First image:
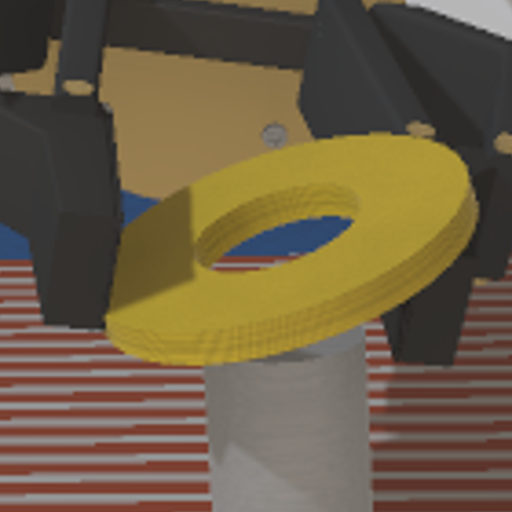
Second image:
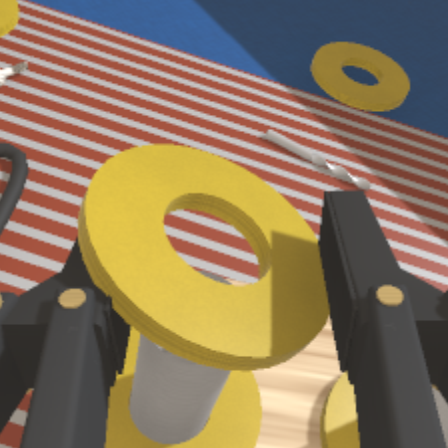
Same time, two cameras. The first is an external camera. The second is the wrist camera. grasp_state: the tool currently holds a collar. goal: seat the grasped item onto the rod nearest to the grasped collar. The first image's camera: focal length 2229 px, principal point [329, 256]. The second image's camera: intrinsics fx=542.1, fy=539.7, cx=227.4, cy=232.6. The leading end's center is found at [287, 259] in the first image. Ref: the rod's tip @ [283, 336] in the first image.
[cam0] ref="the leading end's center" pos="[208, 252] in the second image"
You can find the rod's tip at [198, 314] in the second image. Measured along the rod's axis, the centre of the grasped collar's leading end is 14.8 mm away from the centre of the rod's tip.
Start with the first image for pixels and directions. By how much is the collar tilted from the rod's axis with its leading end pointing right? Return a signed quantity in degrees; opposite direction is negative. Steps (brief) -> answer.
Leading end at [287, 259]
10 mm back along its center line: [268, 202]
If it were straight, that would be at [284, 196]
The difference has a component of 16.7 px left
At about 6.65 px/mm, that's 16.7 / 6.65 = 2.5 mm
Its top leans asin(2.5 / 10) = 14° that way, so its leading end points right
So: 14
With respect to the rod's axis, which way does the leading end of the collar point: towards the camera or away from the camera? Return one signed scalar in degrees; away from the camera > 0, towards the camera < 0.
9
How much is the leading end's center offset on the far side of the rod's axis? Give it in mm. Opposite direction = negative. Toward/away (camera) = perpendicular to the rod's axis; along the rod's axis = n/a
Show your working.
The first image: leading end at [287, 259], rod at [283, 336]
The second image: leading end at [208, 252], rod at [198, 314]
Let g be the gap along the axis, d the offset away from the first image's camera, and s the offset to the right in the first image
s ≈ 1.3 mm
In the first image it looks 11.6 mm out along the axis: 0.95 g + 0.31 d = 11.6
In the second image it looks 14.2 mm out along the axis: 0.51 g - 0.86 d - 0.09 s = 14.2
Solving: g = 14.8 mm, d = -7.9 mm
So: -7.9
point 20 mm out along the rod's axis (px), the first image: [277, 213]
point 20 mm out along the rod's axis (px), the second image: [212, 268]
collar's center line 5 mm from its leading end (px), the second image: [218, 238]
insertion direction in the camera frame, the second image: [-0.20, 0.61, 0.77]
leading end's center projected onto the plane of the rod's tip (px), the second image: [198, 286]
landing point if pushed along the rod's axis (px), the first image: [292, 351]
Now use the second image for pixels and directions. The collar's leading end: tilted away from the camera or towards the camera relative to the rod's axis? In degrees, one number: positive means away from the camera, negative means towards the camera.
-10
